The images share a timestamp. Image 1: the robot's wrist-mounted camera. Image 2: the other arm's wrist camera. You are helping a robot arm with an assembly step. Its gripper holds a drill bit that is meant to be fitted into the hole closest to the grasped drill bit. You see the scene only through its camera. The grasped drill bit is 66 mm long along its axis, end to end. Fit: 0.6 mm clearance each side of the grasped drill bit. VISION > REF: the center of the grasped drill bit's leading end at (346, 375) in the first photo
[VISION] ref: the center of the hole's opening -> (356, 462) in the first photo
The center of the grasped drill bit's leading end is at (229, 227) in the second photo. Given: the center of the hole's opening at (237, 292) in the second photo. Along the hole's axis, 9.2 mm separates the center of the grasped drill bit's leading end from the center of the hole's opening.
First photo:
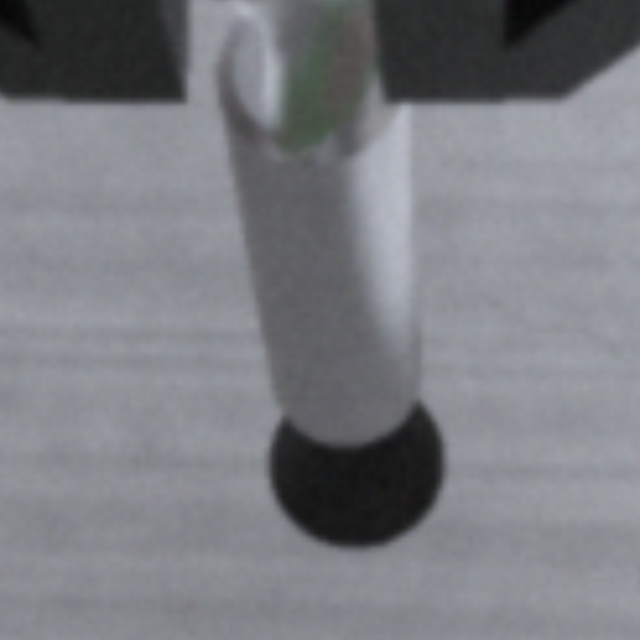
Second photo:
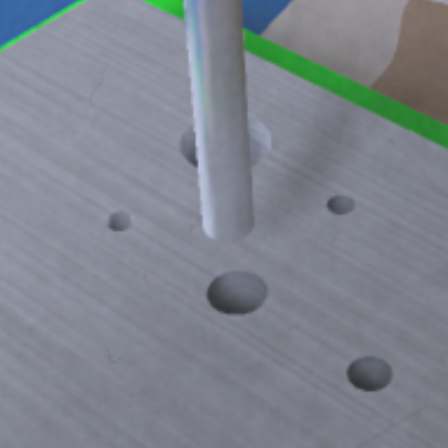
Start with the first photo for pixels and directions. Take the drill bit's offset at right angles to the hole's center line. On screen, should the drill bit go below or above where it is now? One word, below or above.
below

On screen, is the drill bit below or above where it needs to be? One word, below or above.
above
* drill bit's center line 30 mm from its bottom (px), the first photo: (310, 67)
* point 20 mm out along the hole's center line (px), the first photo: (333, 301)
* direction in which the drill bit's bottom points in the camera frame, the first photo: [-0.01, 0.29, 0.96]
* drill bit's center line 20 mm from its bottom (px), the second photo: (216, 58)
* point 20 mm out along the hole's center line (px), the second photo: (228, 136)
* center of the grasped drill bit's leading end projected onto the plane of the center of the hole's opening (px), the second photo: (233, 296)
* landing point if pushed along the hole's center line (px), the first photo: (356, 444)

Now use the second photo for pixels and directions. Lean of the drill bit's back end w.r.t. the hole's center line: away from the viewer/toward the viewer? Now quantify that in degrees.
away, 0.1°

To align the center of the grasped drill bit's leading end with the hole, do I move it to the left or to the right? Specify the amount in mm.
right, 0.4 mm
